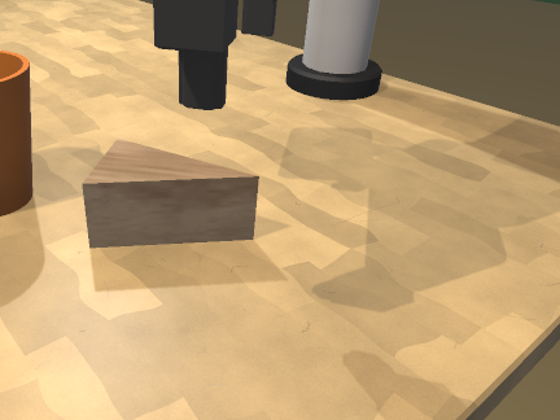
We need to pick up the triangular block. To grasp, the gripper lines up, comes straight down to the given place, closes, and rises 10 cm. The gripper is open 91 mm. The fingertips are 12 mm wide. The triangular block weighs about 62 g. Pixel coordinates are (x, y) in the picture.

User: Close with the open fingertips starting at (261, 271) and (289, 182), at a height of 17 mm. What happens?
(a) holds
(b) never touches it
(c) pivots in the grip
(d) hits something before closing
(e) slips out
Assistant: b
